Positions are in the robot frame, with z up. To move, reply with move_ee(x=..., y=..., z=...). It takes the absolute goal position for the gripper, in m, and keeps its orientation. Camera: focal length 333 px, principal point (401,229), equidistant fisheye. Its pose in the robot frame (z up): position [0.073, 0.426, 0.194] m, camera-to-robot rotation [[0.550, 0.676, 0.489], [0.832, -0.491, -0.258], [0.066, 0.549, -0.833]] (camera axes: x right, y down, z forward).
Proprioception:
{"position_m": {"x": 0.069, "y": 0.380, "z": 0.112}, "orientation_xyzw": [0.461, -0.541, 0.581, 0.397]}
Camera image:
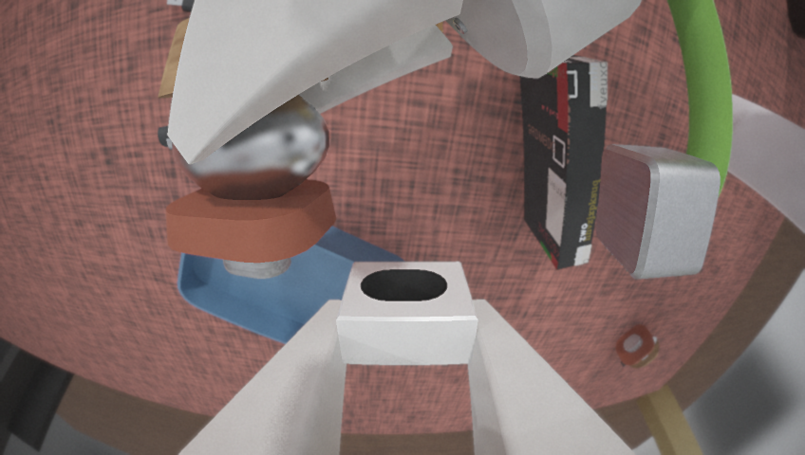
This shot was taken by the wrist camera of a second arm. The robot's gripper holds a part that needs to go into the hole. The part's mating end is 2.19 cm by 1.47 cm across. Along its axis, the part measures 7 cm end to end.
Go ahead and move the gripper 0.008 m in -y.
move_ee(x=0.069, y=0.372, z=0.112)
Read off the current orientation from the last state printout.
[0.461, -0.541, 0.581, 0.397]
